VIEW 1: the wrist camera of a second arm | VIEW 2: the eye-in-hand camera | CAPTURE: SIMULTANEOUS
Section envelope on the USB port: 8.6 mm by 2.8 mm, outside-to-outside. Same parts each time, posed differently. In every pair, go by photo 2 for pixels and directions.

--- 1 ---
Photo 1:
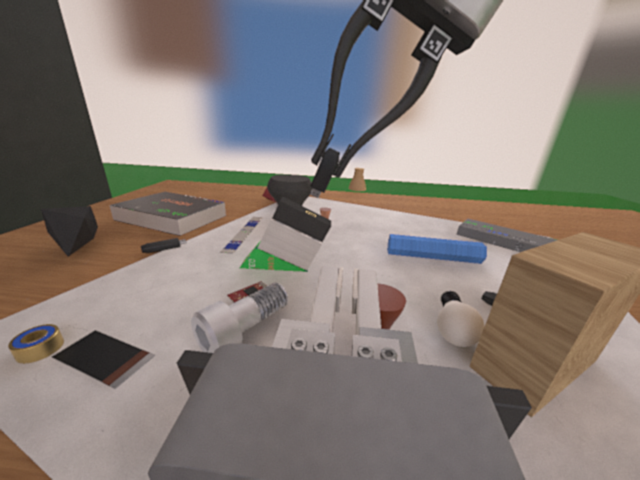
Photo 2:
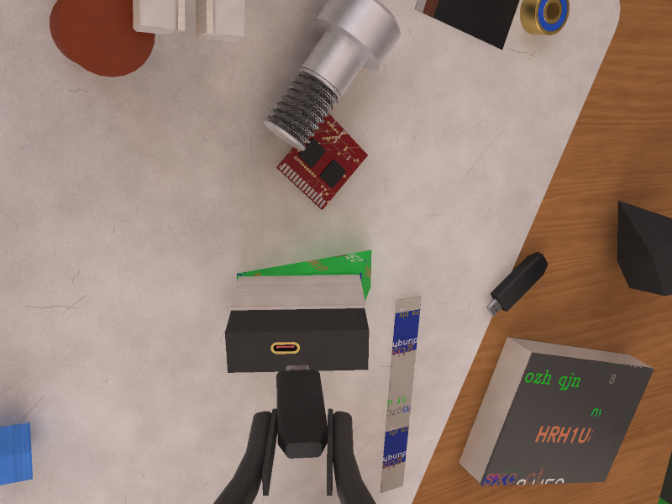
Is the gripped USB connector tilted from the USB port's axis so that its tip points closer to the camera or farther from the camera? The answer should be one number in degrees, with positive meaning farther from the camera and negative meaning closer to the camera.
0

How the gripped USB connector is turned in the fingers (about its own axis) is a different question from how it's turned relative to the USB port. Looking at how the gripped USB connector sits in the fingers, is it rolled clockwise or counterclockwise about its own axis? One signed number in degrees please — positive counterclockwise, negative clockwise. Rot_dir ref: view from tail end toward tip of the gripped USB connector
-2
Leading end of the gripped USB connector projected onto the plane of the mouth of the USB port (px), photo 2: [298, 344]
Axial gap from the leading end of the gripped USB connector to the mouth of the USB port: 16.3 mm

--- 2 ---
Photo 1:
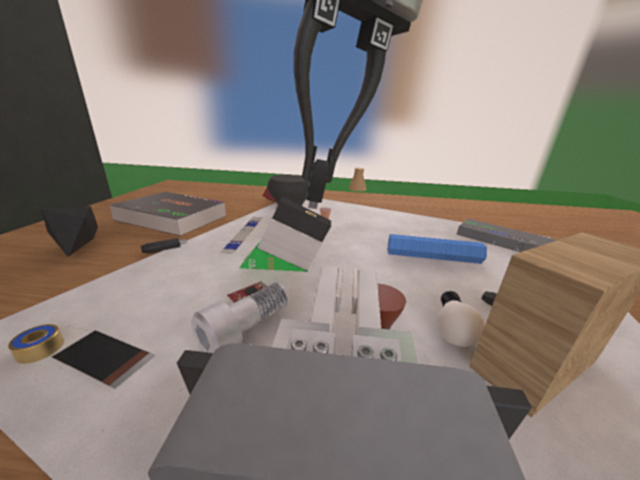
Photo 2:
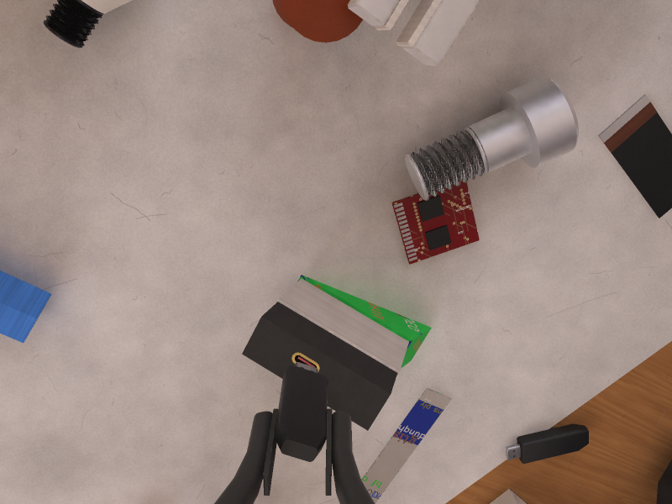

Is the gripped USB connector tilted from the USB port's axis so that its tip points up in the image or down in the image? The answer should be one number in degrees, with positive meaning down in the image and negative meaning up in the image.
-8

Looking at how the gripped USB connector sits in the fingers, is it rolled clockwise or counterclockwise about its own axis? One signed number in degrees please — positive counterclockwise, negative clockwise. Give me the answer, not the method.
-21
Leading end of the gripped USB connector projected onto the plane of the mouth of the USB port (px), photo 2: [310, 361]
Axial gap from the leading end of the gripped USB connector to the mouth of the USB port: 5.7 mm

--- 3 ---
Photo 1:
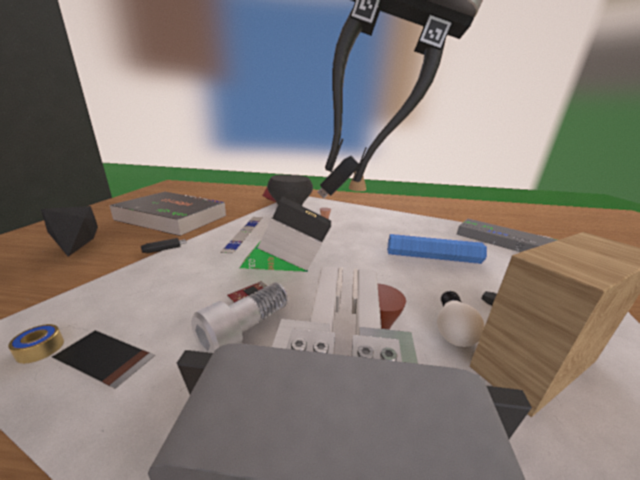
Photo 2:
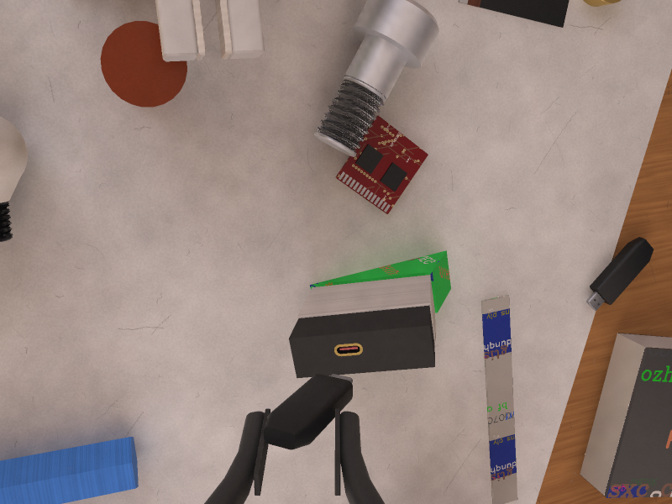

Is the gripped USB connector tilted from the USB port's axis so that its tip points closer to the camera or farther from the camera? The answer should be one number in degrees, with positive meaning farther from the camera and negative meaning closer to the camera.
1

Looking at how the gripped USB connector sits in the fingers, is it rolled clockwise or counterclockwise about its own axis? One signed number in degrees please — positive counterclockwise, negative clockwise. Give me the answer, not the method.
-2
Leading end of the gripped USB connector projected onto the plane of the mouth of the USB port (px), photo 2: [348, 352]
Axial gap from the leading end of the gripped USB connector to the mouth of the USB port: 19.1 mm

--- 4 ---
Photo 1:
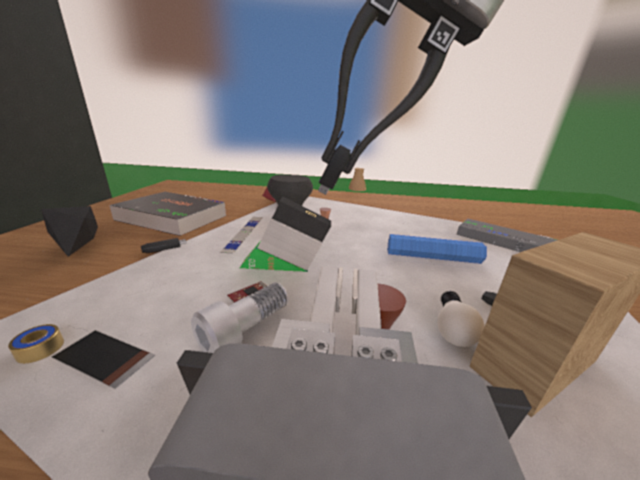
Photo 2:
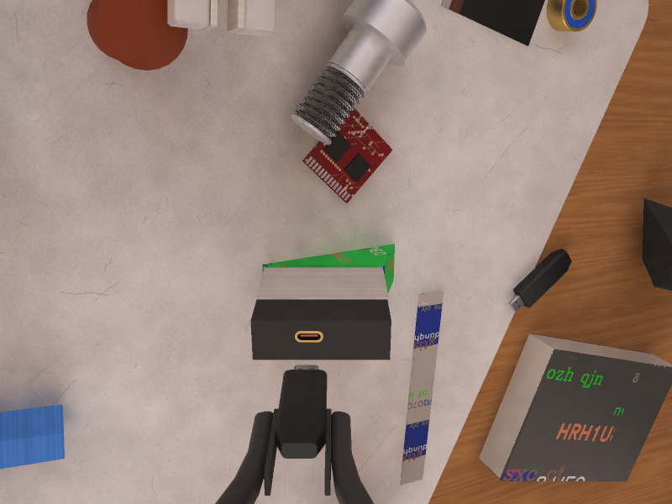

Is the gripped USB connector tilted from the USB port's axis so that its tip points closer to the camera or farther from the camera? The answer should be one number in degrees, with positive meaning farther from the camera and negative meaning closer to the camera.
0

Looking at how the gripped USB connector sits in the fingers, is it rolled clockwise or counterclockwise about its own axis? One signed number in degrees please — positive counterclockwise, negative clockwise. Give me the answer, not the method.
0
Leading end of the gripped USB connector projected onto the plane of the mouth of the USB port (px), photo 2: [309, 336]
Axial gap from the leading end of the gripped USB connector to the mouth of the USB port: 22.0 mm

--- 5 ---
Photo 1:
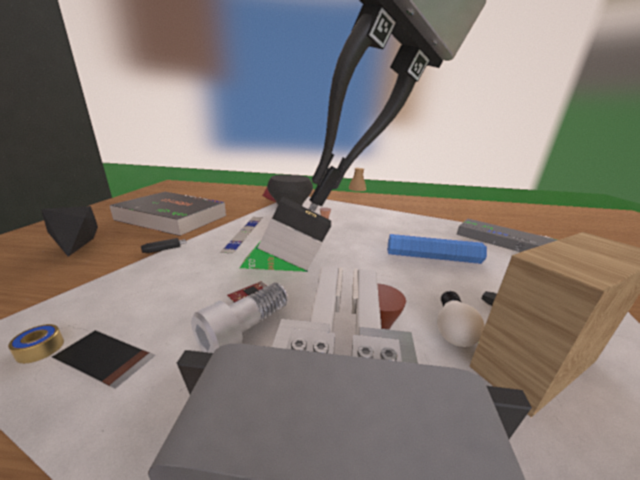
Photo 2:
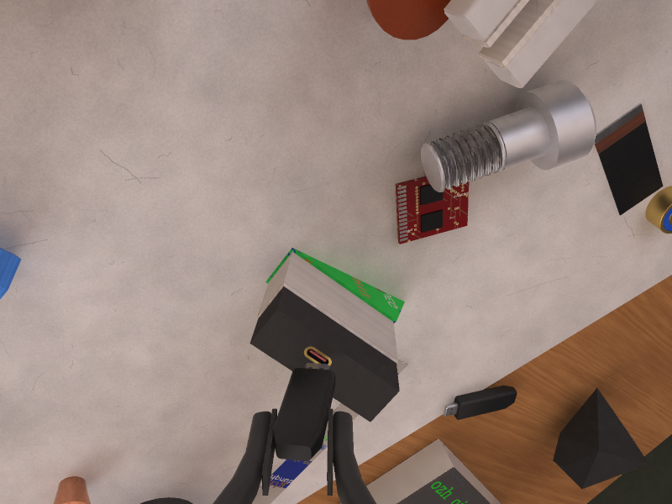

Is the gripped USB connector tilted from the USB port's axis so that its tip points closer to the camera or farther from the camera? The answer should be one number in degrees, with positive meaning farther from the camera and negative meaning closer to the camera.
-2

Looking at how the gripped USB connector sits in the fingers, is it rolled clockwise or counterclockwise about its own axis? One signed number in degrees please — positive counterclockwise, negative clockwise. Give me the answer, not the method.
0
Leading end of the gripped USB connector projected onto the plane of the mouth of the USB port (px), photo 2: [318, 361]
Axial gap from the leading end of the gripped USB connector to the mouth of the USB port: 3.3 mm

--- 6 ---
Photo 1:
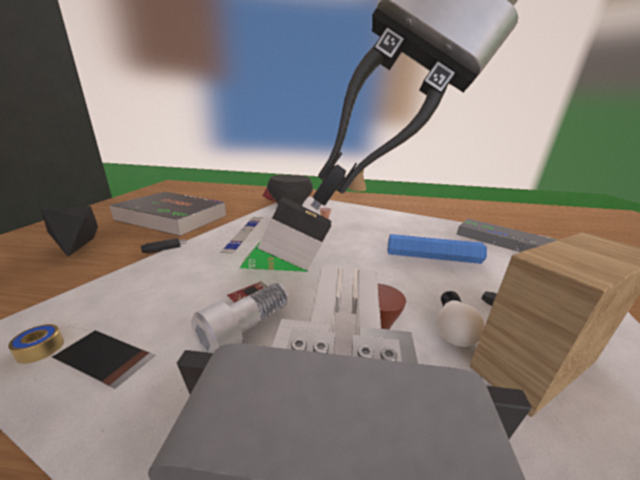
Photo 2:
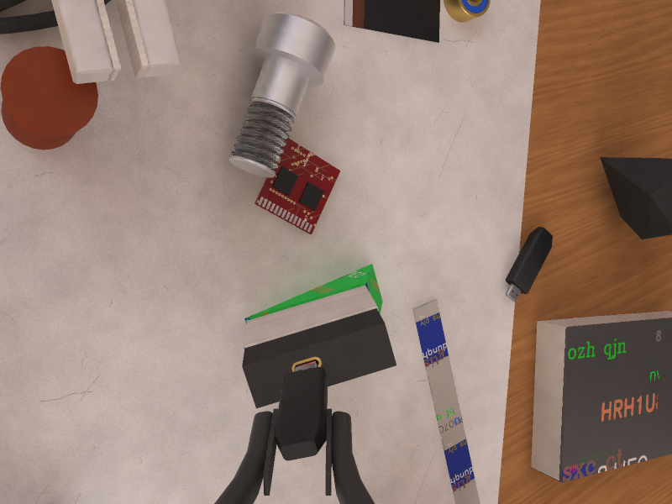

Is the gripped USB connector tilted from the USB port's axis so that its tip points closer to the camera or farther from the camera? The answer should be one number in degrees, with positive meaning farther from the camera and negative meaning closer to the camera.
-9

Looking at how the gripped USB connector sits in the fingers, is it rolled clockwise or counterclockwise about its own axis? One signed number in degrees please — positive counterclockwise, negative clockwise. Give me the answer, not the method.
13
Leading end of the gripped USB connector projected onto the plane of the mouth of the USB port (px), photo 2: [305, 360]
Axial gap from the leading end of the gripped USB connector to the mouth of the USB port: 6.8 mm
